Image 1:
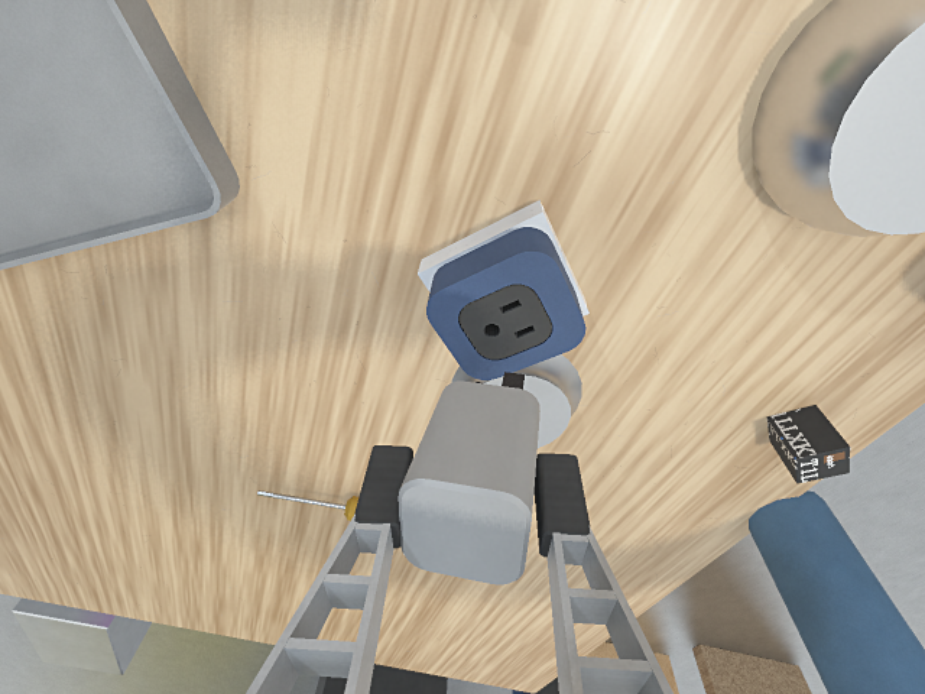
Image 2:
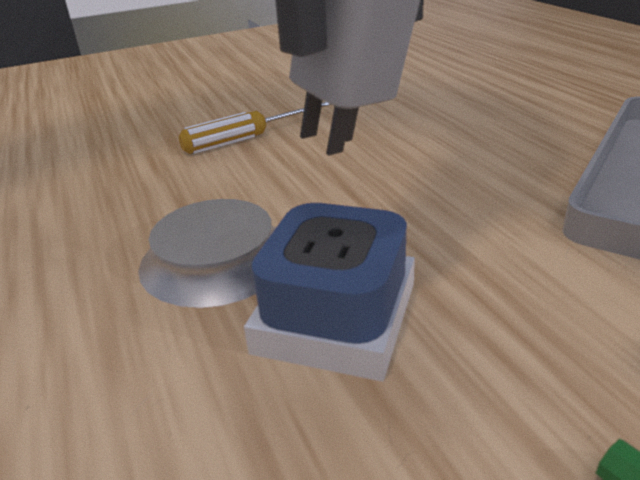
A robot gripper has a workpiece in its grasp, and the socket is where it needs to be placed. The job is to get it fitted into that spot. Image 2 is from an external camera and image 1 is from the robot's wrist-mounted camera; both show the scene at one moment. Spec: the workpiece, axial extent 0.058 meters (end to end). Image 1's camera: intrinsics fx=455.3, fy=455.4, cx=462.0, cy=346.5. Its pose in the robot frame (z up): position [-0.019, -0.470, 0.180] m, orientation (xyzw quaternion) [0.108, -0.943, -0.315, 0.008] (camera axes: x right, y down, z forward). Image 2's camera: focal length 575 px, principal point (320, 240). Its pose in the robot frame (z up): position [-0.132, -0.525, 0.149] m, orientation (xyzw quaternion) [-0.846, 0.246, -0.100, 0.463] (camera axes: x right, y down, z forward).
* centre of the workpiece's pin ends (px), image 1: (496, 389)
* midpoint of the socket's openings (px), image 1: (505, 324)
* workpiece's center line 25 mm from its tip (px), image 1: (485, 438)
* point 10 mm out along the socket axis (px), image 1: (506, 340)
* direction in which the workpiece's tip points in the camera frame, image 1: [0.19, -0.45, 0.87]
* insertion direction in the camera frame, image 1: [0.05, -0.60, 0.80]
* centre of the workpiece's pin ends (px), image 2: (332, 142)
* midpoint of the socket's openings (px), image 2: (330, 241)
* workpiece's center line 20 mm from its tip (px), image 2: (343, 83)
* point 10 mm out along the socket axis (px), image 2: (329, 217)
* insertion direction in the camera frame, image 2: [0.06, 0.83, 0.55]
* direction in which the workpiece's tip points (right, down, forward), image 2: [-0.16, 0.81, 0.56]
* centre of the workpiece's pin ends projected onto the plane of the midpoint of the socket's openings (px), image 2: (337, 236)
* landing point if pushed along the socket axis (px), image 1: (496, 325)

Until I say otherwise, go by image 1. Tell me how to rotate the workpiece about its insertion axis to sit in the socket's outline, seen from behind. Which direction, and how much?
Counterclockwise, 30 degrees

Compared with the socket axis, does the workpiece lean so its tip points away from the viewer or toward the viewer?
away

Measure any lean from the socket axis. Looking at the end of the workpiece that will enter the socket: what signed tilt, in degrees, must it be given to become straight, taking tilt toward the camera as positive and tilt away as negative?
10°

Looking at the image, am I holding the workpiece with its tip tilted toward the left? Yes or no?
No

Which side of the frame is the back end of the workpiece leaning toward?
Left
